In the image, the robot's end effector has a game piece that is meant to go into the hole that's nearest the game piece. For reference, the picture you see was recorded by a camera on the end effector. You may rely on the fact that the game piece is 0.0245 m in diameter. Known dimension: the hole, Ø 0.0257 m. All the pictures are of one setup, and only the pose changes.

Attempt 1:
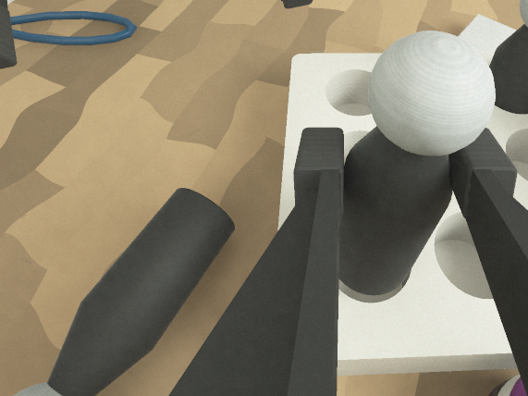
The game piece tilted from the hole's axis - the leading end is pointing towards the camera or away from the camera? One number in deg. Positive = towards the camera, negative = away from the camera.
+3
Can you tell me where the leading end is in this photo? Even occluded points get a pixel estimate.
(369, 250)

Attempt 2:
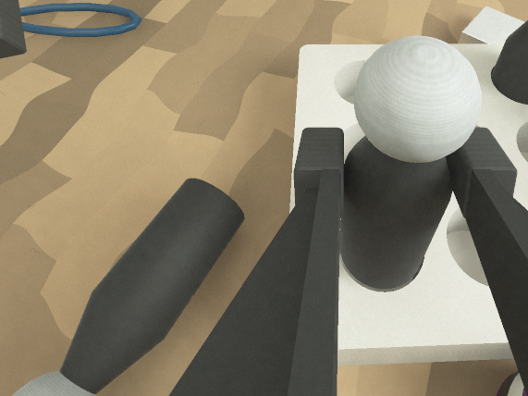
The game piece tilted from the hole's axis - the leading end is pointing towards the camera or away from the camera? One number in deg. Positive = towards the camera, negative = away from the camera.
0
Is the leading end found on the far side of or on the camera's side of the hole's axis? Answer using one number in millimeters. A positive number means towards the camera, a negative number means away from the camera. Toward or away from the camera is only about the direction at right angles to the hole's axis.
0.0
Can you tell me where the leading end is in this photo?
(380, 244)
